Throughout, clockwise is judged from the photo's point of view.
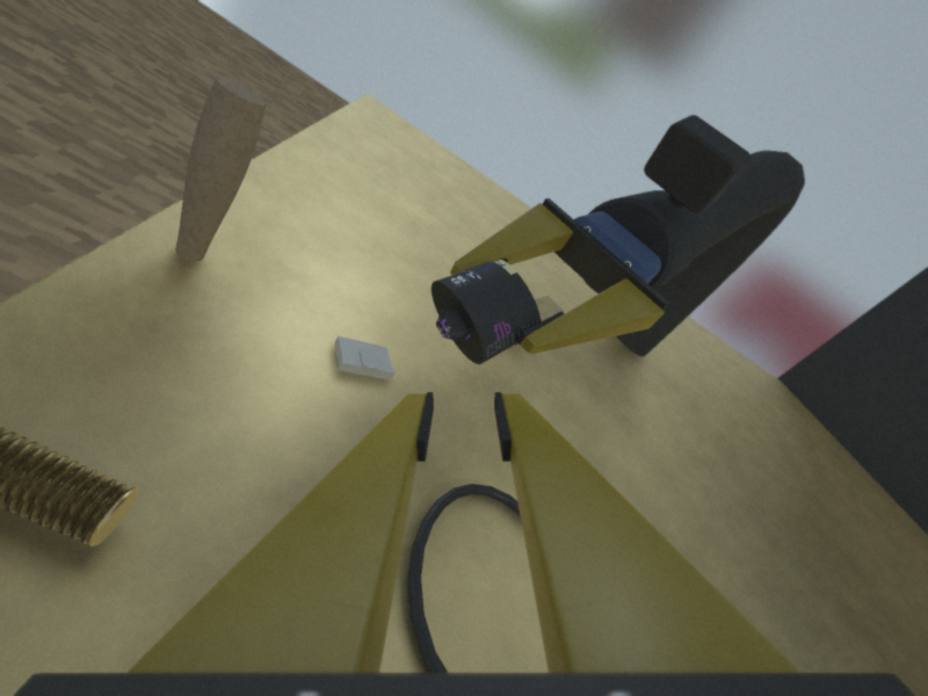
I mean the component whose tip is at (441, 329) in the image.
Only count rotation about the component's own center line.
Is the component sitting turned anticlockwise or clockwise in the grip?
Clockwise
